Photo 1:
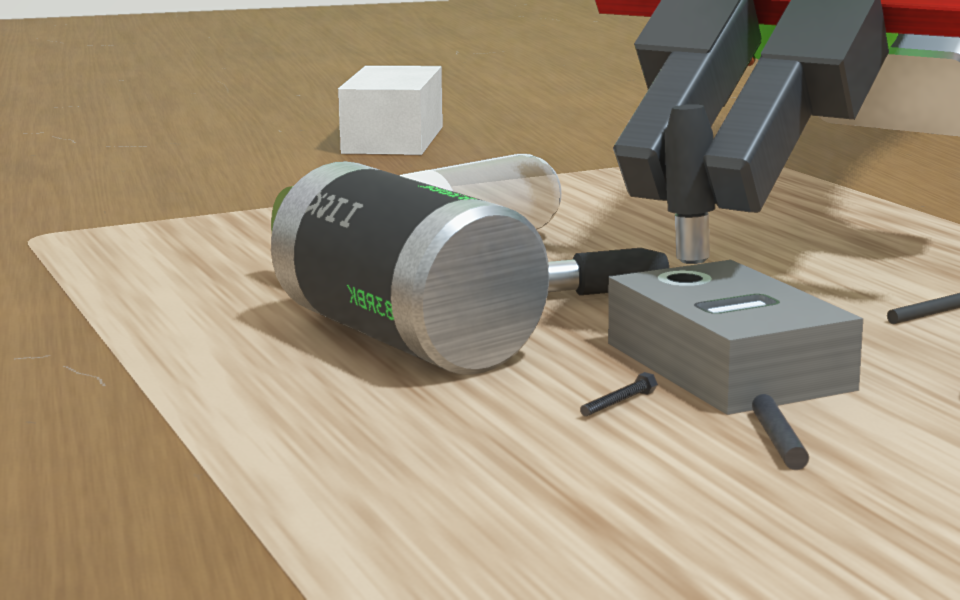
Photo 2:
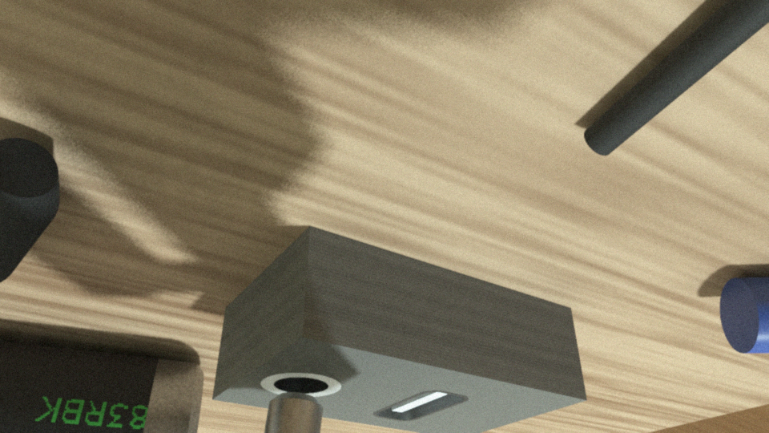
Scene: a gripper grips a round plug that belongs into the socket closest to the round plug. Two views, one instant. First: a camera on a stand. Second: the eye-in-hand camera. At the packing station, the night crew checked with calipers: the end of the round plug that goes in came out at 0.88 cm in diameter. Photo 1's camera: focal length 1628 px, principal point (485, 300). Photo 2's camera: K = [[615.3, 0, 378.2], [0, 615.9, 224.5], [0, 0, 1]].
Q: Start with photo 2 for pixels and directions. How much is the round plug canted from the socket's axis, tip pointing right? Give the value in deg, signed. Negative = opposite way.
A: 4
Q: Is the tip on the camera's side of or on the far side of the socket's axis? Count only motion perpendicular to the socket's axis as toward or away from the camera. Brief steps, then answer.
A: Photo 2: tip at (297, 397), socket at (301, 385)
Photo 1: tip at (693, 261), socket at (684, 278)
Let g be the gap along the axis, d the offset away from photo 2's camera, and s the offset to the right in photo 2
s ≈ -0.5 mm
In photo 2 it looks 2.0 mm out along the axis: 0.96 g + 0.29 d = 2.0
In photo 1 it looks 2.2 mm across the axis (right is positive): -0.56 d + 0.83 s = 2.2
Solving: g = 3.5 mm, d = -4.7 mm
Final answer: camera's side
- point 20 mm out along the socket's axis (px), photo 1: (686, 203)
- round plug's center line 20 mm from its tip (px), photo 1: (690, 186)
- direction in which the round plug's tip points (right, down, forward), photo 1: [0.07, 0.96, 0.25]
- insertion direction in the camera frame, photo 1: [0.01, 0.96, 0.29]
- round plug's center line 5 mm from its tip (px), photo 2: (292, 428)
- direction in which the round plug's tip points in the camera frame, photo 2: [0.07, -0.85, 0.52]
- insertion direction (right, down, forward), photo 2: [0.00, -0.85, 0.52]
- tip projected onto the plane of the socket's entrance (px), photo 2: (298, 376)
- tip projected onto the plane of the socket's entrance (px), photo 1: (693, 274)
